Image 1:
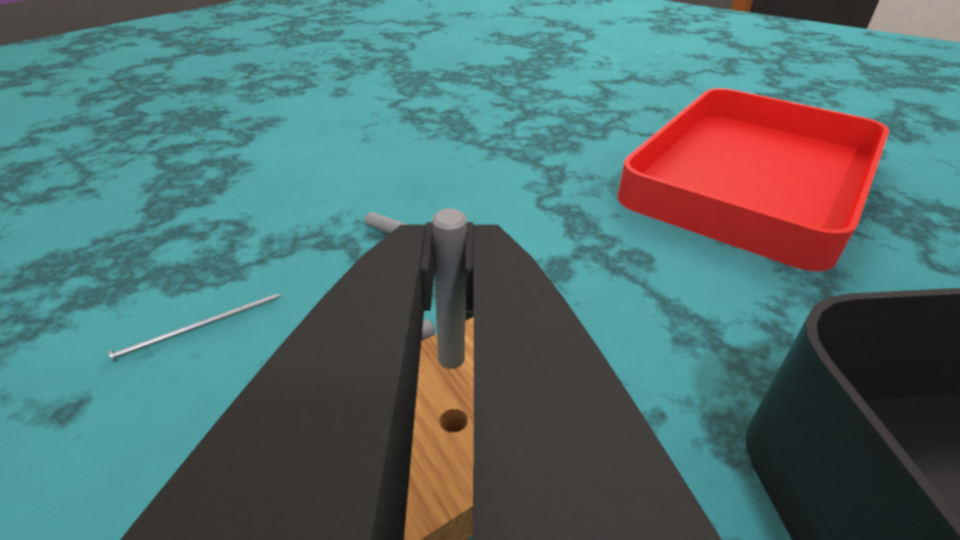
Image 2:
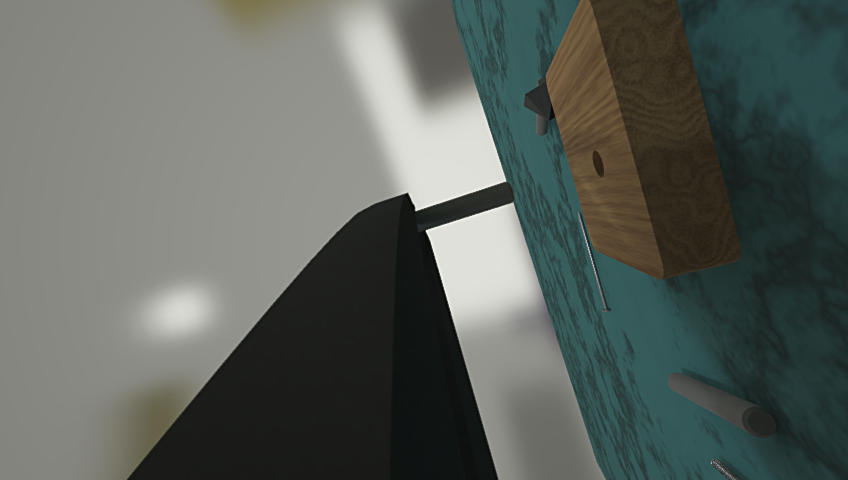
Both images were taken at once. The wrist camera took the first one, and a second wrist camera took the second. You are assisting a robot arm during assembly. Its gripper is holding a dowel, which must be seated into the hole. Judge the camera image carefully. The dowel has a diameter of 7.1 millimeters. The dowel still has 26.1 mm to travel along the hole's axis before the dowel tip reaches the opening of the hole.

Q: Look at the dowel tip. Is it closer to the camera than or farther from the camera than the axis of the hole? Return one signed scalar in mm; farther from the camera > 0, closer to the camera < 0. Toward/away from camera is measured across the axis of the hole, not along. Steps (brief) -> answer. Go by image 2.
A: Image 2: tip at (511, 191), hole at (598, 164)
Image 1: tip at (451, 360), hole at (453, 420)
Let g be the gap along the axis, d the offset away from image 2's camera, and s the offset downward in image 2
s ≈ 0.1 mm
In image 2 it looks 24.9 mm out along the axis: 0.96 g + 0.29 d = 24.9
In image 1 it looks 15.2 mm out along the axis: 0.59 g + 0.7 d - 0.4 s = 15.2
Solving: g = 26.0 mm, d = -0.1 mm
So: -0.1
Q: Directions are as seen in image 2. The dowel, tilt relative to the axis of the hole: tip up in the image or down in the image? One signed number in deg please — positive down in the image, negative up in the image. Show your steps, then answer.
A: Tip at (511, 191)
30 mm back along its center line: (421, 220)
If it were straight, that would be at (422, 219)
The difference has a component of 0.8 px down in the image
At about 3.03 px/mm, that's 0.8 / 3.03 = 0.3 mm
Its rear end leans asin(0.3 / 30) = 1° that way, so its tip points up in the image
So: -1
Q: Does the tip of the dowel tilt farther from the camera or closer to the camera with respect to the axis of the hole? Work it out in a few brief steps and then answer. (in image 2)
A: If it were straight, the dowel would be seen about 86° from end-on
It's seen about 83° from end-on
Its rear end leans 86 - 83 = 3° closer to the camera, so its tip points farther from the camera
So: Farther
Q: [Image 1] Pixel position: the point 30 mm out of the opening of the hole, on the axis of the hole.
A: (451, 349)
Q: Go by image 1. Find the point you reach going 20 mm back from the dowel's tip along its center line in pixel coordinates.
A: (450, 305)
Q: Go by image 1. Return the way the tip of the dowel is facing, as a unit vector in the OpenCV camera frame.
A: [-0.03, 0.75, 0.66]
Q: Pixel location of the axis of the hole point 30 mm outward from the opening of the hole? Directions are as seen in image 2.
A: (499, 194)
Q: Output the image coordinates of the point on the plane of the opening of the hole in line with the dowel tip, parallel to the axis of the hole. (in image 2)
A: (598, 164)
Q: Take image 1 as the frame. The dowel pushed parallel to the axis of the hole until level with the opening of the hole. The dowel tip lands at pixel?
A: (453, 420)
